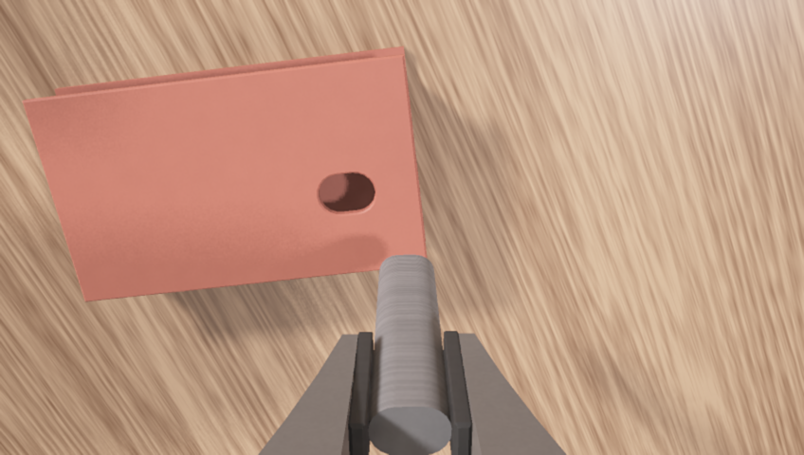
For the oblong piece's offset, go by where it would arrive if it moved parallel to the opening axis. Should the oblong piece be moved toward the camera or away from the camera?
toward the camera

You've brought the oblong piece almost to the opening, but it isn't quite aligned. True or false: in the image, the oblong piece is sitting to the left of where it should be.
False

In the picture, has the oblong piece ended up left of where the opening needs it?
No

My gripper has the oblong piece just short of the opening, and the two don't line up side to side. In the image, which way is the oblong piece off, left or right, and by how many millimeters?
Right, 14.1 mm

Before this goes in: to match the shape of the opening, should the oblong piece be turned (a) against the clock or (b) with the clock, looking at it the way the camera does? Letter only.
a

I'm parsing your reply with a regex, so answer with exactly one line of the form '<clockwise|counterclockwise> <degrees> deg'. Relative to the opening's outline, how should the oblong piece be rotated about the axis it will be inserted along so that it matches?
counterclockwise 6 deg

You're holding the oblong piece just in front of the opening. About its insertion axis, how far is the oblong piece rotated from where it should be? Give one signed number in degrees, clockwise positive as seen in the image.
+6°
